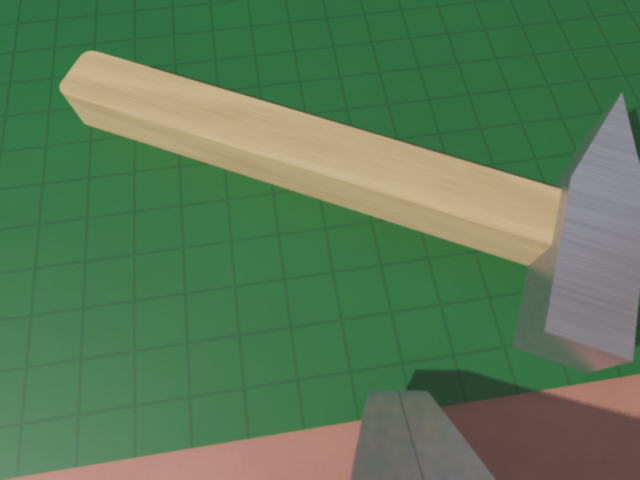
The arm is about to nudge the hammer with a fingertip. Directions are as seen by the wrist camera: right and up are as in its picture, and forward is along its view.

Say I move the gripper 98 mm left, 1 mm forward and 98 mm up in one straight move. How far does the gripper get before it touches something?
All the way
